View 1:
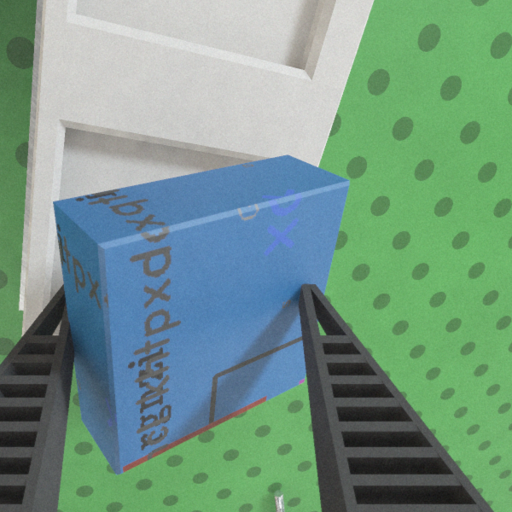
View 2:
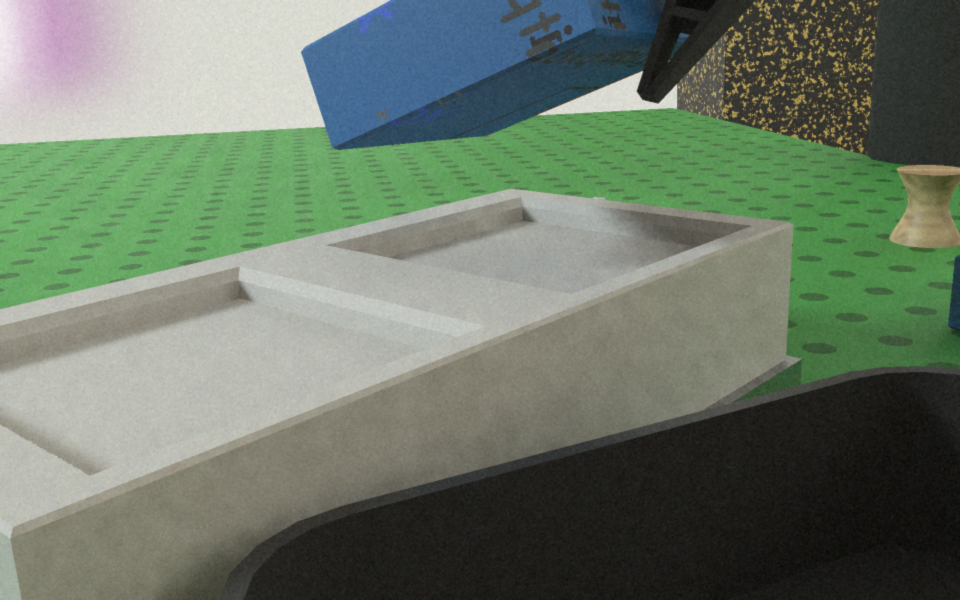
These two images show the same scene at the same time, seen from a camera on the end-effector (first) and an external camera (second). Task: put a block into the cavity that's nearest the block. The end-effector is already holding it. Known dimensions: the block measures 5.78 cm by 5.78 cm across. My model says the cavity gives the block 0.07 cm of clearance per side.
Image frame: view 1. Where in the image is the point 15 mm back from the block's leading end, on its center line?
[216, 320]
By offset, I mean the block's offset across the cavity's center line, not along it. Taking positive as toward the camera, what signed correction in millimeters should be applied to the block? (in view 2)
-1.9 mm
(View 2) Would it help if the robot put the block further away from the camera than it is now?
Yes
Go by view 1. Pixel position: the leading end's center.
[180, 289]
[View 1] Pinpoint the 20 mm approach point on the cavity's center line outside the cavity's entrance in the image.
[171, 281]
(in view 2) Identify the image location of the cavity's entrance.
[541, 235]
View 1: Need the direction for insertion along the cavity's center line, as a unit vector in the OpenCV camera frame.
[-0.21, -0.51, 0.83]
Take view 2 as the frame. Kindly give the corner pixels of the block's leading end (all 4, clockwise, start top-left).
[338, 150], [595, 34], [706, 44], [487, 135]
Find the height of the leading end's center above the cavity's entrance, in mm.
29.0 mm
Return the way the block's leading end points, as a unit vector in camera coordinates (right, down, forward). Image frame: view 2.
[0.31, 0.95, 0.02]
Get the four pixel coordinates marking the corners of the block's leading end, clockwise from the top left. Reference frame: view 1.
[55, 203], [282, 157], [256, 341], [83, 414]
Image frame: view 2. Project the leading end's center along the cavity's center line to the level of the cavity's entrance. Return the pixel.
[533, 237]
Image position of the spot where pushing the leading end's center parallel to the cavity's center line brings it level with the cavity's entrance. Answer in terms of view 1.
[160, 242]
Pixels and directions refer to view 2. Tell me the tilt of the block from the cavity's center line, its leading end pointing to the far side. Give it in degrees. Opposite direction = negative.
-14
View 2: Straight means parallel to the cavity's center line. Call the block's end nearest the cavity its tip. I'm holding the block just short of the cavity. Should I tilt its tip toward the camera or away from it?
Away from the camera.
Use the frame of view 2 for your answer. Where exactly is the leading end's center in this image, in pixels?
[530, 94]
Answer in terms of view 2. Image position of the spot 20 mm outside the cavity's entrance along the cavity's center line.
[539, 139]
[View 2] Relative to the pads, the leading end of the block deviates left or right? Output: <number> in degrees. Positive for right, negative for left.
34
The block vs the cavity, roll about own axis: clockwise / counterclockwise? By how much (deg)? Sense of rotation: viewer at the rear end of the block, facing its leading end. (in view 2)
Counterclockwise, 12 deg
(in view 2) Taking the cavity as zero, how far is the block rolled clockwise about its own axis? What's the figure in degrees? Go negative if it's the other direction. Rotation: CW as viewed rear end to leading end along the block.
-12
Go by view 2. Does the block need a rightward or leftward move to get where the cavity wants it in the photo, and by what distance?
Rightward, 1.6 mm
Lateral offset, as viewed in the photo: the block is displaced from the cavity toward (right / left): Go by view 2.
Left
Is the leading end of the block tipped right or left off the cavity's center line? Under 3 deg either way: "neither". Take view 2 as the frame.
Right
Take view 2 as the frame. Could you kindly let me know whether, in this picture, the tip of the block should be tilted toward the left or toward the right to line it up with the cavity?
The tip should be tilted toward the left.
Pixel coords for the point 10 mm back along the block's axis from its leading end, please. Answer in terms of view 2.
[515, 46]
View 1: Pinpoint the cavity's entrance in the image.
[159, 250]
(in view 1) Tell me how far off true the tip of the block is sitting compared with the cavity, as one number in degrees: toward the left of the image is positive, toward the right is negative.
19°
